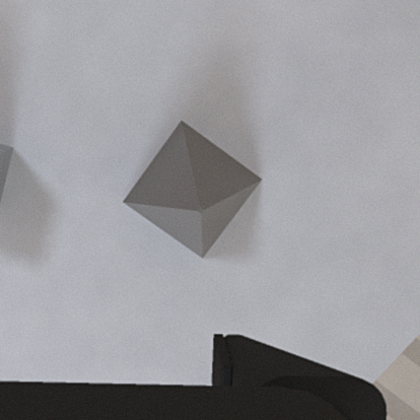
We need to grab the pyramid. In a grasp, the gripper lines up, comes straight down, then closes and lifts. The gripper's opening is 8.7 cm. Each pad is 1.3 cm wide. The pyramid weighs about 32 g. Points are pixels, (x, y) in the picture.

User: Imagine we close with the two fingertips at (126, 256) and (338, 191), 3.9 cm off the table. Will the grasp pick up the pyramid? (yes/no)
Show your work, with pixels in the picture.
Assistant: Way in: clear.
The fingers overlap it by 0.5 cm from their tips.
They only catch its edge, so the first finger pushes it aside.
Answer: no
